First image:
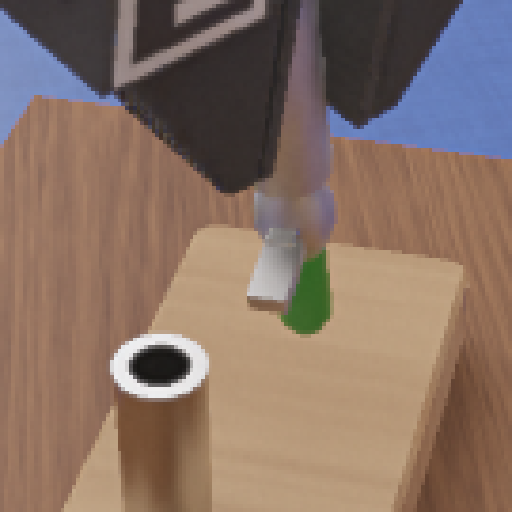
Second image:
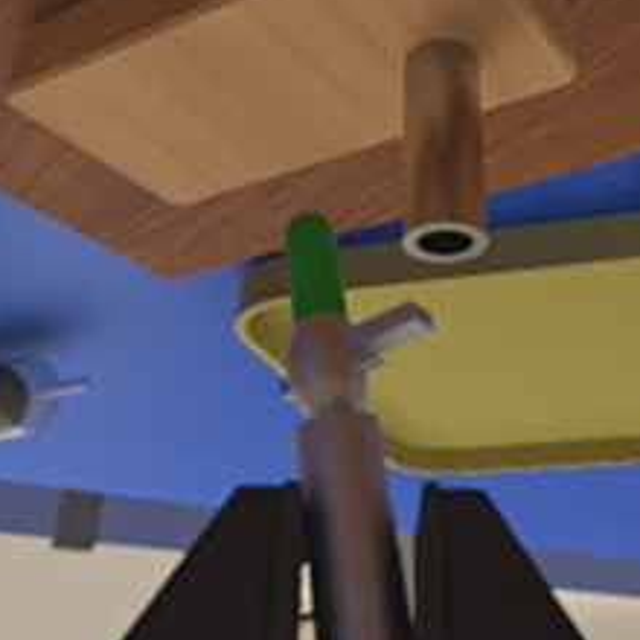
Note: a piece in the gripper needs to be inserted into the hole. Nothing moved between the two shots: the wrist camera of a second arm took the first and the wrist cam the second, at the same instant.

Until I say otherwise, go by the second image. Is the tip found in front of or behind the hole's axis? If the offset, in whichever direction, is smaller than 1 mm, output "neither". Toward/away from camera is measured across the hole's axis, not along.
in front

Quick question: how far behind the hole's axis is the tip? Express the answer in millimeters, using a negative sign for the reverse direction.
-5.8

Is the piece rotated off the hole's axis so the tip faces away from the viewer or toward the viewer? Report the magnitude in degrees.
away, 5 degrees

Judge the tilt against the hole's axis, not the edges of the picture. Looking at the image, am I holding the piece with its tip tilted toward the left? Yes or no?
Yes

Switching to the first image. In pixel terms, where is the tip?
[306, 319]

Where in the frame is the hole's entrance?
[159, 365]

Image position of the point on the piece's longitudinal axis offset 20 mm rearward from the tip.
[292, 194]

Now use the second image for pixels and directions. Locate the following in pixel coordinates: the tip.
[307, 222]

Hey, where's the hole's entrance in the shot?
[445, 243]

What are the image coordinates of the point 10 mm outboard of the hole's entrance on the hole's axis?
[446, 323]

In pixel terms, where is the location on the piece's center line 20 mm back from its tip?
[330, 390]

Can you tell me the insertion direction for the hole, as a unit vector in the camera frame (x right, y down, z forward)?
[0.00, -0.83, 0.56]

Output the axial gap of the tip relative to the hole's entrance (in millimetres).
0.6 mm

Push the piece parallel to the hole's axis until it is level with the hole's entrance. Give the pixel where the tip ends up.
[307, 217]

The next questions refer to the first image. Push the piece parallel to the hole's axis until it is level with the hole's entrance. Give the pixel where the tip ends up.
[306, 323]

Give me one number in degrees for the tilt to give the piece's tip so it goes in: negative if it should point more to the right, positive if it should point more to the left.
+5°
